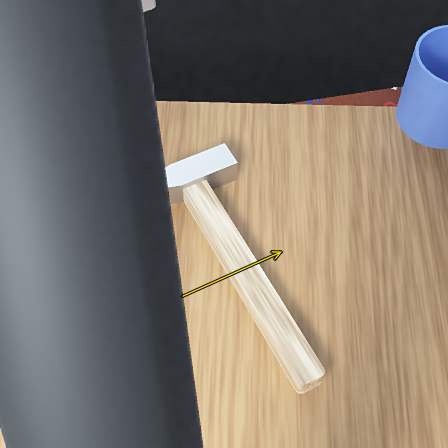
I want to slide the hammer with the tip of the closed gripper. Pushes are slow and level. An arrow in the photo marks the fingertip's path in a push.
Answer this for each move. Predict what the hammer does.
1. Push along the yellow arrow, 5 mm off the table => It slides, and turns counterclockwise by about 30° (seen from above).
